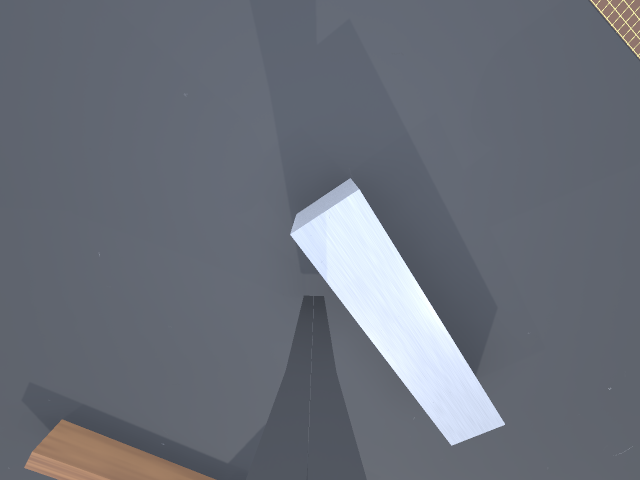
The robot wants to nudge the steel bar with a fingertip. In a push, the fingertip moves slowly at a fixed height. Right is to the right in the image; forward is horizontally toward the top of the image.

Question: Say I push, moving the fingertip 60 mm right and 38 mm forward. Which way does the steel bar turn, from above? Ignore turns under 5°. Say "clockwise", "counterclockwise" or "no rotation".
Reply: clockwise

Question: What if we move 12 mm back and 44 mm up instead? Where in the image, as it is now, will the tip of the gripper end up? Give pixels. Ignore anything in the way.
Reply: (311, 392)
